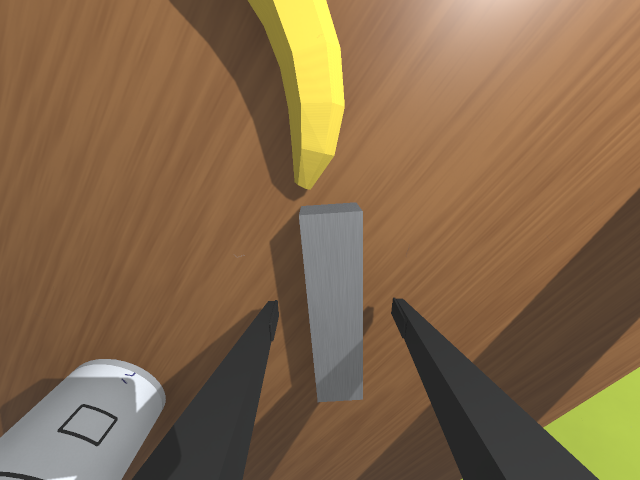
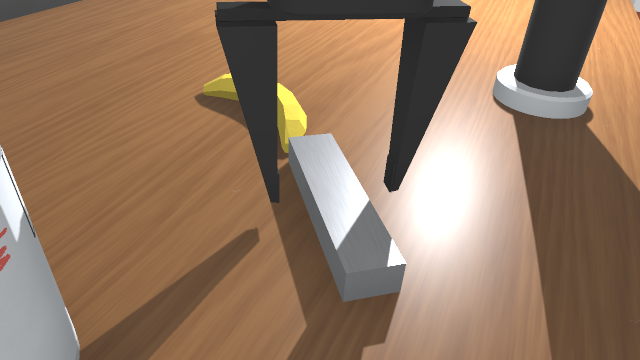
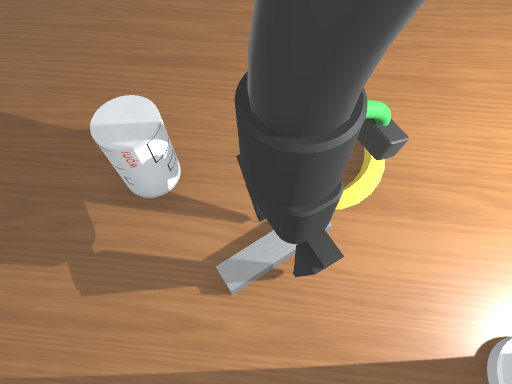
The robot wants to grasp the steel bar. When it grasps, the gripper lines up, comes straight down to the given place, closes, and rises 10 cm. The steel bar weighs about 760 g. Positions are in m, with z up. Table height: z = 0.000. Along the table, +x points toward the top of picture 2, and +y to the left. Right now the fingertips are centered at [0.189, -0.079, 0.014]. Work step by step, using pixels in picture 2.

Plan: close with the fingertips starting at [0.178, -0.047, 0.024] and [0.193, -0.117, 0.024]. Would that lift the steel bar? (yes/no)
Open fingertips: [282, 188] and [393, 178]
Their height above the table: 0.024 m
Way in: clear.
Between the pads: nothing. They close 0.002 m short of it.
Answer: no
